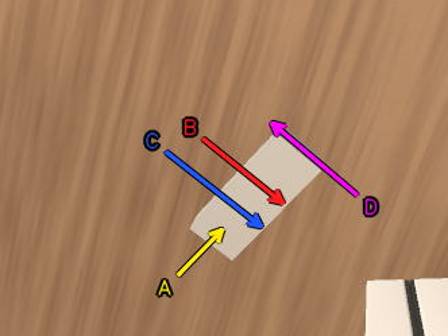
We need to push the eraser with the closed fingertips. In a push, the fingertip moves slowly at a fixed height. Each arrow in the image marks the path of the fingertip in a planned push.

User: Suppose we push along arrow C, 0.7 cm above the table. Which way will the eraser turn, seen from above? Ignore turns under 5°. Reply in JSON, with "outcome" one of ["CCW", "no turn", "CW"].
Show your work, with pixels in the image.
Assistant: The push goes from [166, 152] to [260, 226].
In the image, it goes mostly right.
The center of mass is at [256, 193].
The push's line passes below the center of mass.
Pushing right, below the center of mass, turns it counterclockwise.
Answer: {"outcome": "CCW"}
